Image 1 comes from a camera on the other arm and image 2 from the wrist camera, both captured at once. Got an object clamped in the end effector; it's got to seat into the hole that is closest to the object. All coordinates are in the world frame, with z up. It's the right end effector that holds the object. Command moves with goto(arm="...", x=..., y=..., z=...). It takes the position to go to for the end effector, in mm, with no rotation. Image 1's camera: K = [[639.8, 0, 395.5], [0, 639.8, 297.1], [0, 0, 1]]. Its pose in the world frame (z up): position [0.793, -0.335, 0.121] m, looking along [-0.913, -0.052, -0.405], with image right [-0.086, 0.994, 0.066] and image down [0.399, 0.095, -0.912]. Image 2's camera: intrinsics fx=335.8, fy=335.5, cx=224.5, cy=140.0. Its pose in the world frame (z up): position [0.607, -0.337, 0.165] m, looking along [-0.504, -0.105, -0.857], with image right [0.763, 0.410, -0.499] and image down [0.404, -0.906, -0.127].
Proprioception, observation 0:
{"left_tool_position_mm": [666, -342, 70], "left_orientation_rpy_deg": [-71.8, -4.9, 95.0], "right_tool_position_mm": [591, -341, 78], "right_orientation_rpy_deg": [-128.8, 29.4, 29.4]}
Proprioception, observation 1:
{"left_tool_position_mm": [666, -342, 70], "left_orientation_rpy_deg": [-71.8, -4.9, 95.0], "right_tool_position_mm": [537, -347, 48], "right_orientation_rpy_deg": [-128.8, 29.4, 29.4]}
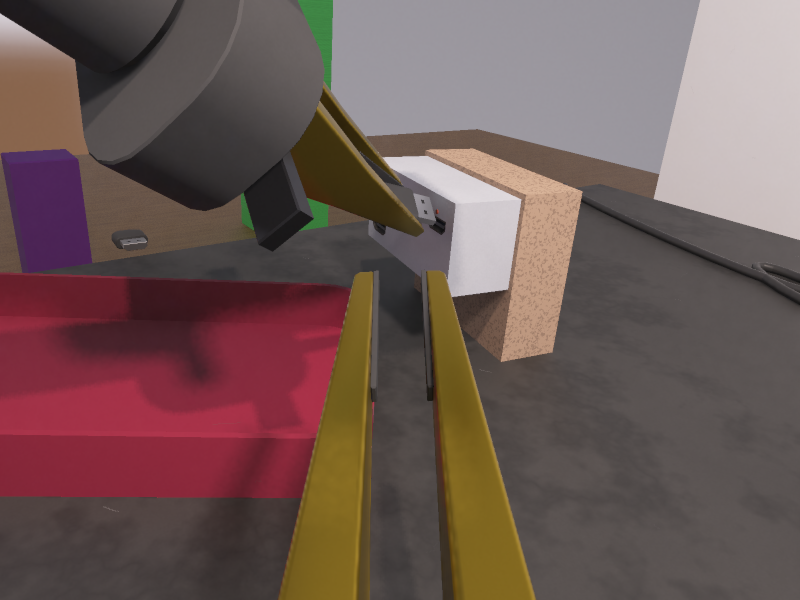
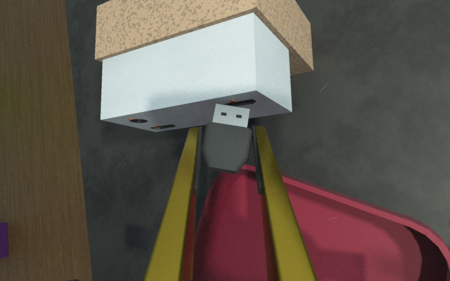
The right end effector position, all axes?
[537, -347, 48]
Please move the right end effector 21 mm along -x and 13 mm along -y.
goto(arm="right", x=516, y=-360, z=48)
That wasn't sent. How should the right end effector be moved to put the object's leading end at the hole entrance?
goto(arm="right", x=536, y=-344, z=43)
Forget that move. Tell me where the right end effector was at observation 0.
[591, -341, 78]
